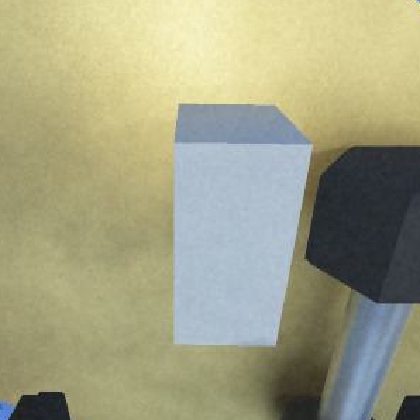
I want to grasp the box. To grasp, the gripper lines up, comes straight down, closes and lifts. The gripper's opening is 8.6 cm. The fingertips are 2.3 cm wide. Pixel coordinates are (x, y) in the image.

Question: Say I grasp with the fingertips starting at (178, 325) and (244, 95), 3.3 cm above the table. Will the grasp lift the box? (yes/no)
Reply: yes
